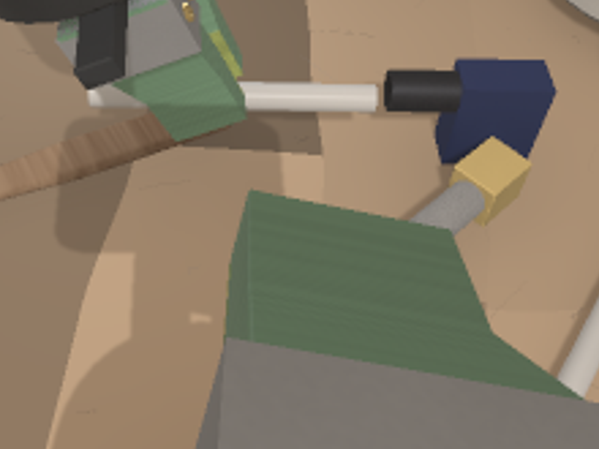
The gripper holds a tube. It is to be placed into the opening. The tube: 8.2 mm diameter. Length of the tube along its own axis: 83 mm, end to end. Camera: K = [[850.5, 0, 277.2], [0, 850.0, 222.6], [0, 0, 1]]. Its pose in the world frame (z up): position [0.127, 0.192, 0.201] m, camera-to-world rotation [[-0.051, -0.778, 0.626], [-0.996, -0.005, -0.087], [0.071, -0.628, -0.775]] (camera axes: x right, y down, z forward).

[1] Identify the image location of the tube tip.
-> (374, 98)
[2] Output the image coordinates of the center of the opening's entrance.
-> (388, 90)
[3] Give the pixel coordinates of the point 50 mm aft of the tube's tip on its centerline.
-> (206, 95)
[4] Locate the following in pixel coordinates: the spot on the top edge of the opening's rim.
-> (388, 74)
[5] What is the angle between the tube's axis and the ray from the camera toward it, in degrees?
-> 79°
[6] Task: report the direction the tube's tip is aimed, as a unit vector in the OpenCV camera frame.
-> [1.00, 0.01, 0.09]
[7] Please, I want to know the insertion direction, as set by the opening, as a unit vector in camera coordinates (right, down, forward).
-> [1.00, 0.01, 0.09]
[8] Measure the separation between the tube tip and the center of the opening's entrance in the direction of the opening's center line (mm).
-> 6.0 mm
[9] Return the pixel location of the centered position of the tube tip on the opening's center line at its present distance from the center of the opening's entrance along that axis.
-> (368, 90)
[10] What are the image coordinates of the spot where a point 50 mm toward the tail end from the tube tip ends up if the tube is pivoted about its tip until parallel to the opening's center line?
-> (206, 95)
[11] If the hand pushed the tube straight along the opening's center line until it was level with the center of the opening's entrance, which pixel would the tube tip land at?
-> (394, 99)
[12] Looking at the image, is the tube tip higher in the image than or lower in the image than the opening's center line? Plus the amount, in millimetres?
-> lower, 2.5 mm
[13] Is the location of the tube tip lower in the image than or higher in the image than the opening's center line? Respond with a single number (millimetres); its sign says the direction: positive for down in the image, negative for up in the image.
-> 2.5
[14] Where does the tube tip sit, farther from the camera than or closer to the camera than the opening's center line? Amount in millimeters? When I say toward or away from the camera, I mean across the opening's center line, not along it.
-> Can't tell exactly from this view: somewhere between 19.0 mm closer and 3.0 mm closer. I'd look again from closer, or from another side.
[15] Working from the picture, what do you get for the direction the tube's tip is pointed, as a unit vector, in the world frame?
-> [0.00, -1.00, 0.00]
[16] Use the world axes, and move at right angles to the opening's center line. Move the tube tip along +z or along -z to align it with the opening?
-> -z
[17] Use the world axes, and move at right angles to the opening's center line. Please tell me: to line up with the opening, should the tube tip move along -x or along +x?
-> +x
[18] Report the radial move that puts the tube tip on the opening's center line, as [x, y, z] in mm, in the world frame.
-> [8.5, 0.0, -4.3]
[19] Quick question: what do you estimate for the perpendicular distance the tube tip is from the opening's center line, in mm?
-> 9.6 mm
